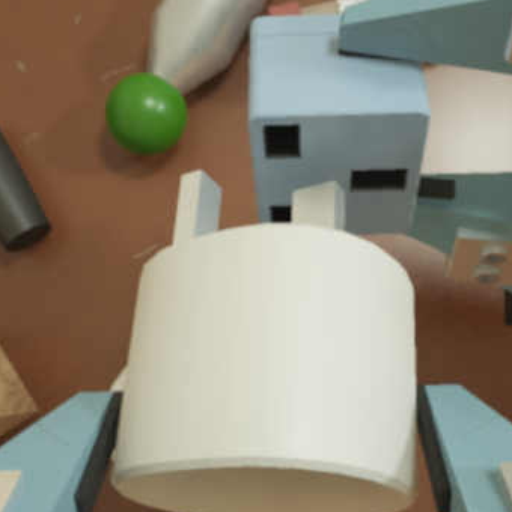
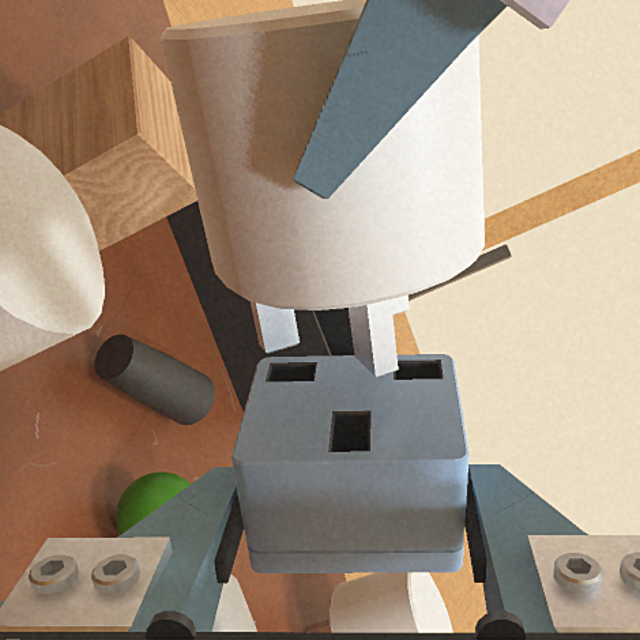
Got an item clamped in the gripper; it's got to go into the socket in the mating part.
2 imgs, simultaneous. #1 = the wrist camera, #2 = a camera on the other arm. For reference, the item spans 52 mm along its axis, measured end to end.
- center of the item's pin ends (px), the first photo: [281, 199]
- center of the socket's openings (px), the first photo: [337, 181]
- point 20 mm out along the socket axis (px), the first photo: [341, 275]
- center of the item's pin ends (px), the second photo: [357, 348]
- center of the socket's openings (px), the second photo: [352, 402]
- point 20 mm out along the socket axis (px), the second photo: [346, 291]
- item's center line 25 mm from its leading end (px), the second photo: [338, 205]
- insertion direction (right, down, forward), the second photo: [0.04, 0.84, 0.54]
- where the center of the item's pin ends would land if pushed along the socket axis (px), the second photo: [358, 368]
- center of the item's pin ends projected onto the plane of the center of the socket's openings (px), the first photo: [281, 180]

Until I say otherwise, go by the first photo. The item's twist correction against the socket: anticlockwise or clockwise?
The twist correction is clockwise.

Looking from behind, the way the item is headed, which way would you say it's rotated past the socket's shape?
Counterclockwise.

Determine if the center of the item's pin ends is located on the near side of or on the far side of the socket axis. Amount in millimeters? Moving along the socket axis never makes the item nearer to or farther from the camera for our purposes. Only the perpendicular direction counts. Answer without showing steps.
0.8 mm to the near side

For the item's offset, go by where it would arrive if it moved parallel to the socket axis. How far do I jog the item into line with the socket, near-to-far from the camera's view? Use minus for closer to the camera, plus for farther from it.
+0.8 mm

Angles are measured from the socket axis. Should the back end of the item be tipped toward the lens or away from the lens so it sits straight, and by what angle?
Toward the lens, 4°

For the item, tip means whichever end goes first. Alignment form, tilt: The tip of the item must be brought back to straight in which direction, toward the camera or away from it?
The tip must be brought back 4° away from the camera.

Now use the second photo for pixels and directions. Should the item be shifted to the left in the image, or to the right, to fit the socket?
It should be shifted to the left.

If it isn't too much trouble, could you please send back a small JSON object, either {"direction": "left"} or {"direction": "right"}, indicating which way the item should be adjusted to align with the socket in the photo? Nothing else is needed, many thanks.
{"direction": "left"}

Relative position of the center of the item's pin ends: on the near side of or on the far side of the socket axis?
far side

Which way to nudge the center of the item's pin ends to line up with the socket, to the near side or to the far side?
near side
